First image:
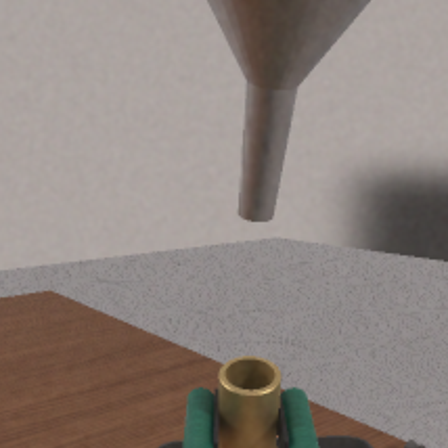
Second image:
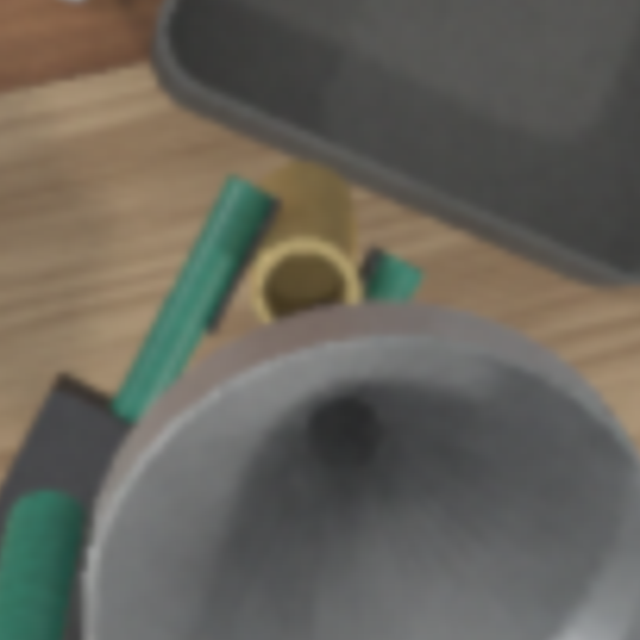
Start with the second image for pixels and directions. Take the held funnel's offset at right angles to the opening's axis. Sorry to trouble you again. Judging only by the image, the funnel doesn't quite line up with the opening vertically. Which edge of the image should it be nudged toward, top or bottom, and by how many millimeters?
Bottom, 4.1 mm

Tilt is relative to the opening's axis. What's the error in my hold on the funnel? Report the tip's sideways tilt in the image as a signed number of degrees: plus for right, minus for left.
-3°

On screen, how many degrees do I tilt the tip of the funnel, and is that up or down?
4°, down

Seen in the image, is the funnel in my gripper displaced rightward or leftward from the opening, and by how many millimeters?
Rightward, 2.4 mm
